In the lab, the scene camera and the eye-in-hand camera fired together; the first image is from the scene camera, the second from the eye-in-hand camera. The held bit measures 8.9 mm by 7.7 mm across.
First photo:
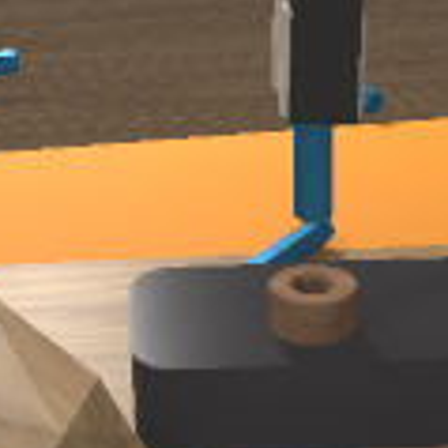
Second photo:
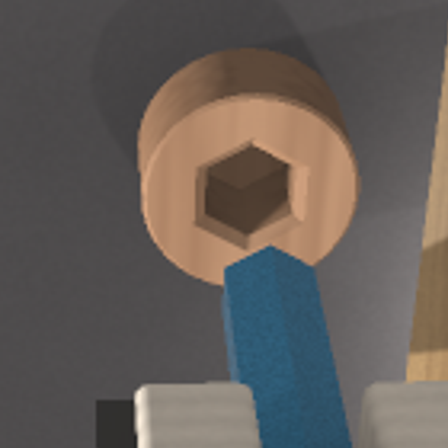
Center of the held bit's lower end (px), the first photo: [313, 217]
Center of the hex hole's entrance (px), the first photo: [313, 283]
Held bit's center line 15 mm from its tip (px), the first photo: [313, 156]
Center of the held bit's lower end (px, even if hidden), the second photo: [267, 286]
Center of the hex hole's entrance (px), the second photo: [250, 196]
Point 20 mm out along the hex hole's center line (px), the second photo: [270, 306]
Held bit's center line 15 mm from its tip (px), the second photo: [283, 383]
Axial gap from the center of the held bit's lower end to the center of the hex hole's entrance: 16.6 mm
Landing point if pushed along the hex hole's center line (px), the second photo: [250, 196]
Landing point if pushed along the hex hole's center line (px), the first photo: [313, 283]
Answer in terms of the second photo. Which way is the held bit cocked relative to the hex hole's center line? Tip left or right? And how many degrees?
0.5° right
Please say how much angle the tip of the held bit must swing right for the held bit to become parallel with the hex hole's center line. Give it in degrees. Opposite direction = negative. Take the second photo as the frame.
-0.5
